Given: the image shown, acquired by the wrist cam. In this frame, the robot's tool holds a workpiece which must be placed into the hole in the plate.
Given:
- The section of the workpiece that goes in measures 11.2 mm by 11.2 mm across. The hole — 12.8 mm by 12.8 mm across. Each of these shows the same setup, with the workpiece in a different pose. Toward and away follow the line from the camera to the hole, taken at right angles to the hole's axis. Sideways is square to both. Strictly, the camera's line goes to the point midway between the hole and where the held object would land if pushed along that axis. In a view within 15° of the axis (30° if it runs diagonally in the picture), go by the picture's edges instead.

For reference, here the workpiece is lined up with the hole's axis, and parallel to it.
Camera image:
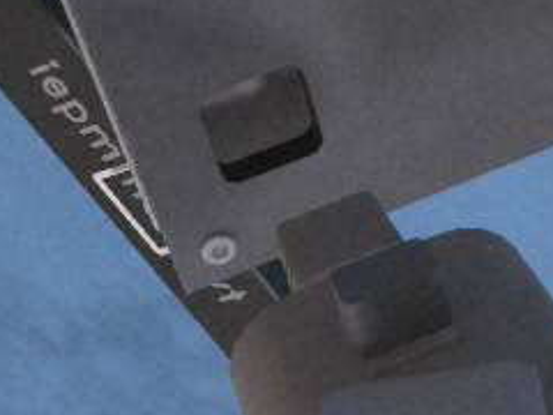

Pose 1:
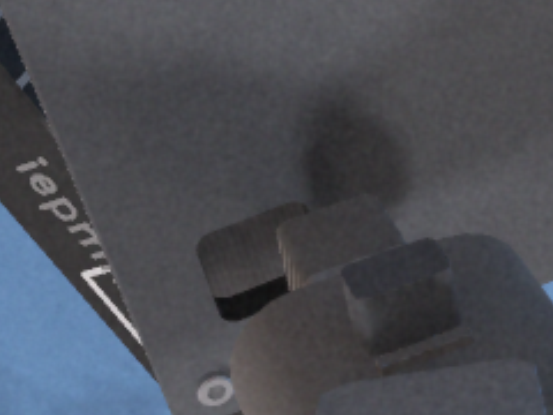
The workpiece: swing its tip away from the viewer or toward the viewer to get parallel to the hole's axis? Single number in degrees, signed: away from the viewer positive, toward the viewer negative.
0

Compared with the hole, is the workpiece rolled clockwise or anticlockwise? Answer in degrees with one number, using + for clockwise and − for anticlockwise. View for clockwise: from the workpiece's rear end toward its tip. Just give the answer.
3

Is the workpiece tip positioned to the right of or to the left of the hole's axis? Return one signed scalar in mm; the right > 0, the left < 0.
7.2
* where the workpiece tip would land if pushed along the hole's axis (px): [311, 209]
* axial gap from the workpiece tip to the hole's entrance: 7.7 mm

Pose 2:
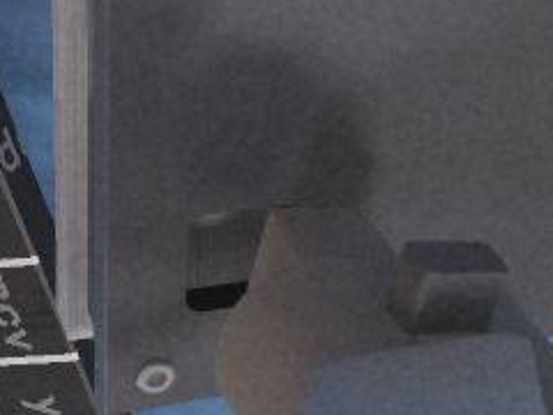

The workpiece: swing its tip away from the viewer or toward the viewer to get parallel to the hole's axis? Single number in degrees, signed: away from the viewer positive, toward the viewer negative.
1

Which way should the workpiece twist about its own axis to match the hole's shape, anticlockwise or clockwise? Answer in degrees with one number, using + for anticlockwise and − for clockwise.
11

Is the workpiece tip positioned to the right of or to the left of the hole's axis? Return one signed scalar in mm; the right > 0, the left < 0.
5.9
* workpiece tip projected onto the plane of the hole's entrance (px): [272, 200]
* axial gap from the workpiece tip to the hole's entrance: 10.4 mm

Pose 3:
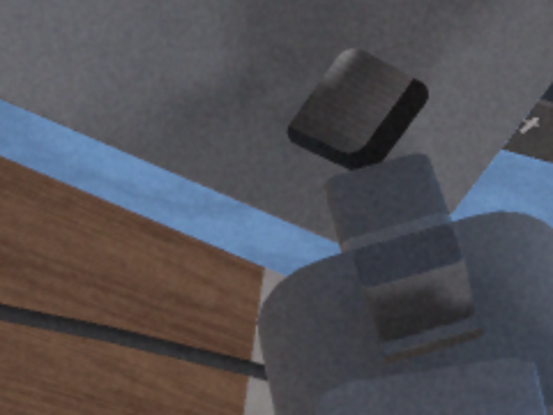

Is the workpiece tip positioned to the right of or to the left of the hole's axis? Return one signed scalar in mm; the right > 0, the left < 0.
-3.1
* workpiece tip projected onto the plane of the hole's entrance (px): [344, 142]
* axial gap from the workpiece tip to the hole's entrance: 12.3 mm

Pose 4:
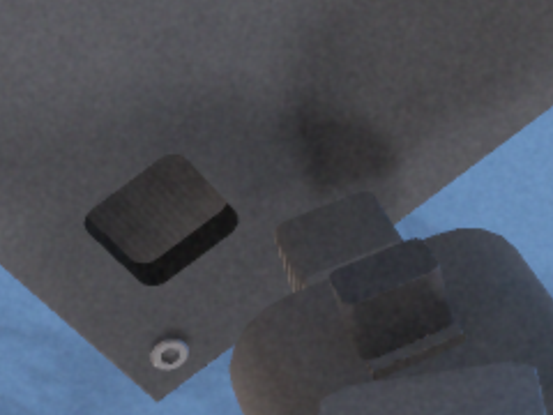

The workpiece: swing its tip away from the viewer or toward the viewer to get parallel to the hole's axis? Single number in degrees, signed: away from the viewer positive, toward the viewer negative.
1

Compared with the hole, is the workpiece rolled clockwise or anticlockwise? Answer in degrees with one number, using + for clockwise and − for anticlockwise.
19

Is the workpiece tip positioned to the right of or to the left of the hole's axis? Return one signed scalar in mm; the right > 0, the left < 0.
14.6
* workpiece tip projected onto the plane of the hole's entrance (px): [304, 197]
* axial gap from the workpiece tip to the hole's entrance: 10.1 mm

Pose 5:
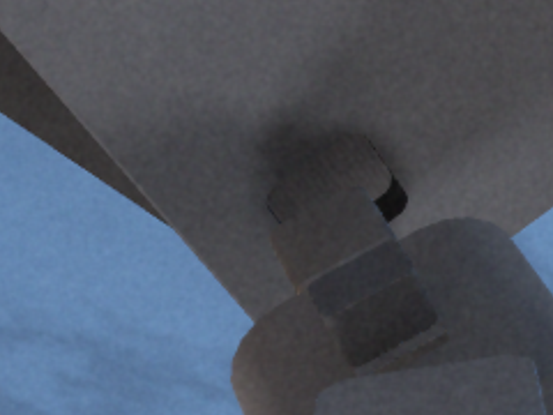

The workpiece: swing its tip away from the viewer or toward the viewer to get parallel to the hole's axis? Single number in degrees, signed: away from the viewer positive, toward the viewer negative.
0

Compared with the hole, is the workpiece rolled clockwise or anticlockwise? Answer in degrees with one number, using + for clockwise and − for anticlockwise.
8

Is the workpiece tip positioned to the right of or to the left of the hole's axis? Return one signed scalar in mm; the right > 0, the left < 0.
-3.1
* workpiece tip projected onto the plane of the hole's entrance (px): [317, 221]
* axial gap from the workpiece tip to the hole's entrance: 4.5 mm

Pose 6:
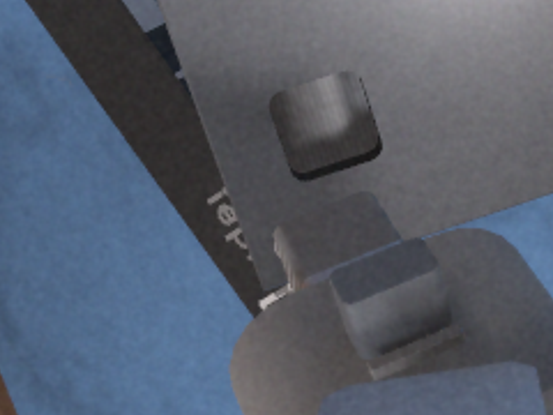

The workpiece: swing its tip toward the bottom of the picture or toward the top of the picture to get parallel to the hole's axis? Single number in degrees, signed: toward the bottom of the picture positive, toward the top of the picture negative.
17

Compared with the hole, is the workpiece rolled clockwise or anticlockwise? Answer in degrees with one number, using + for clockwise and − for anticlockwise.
0

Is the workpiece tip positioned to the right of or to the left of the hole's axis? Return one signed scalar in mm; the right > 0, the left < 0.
-4.0
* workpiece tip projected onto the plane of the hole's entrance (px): [296, 137]

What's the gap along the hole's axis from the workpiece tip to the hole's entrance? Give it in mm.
Can't tell exactly when looking along the axis: about 33 to 56 mm. A side view would settle it.
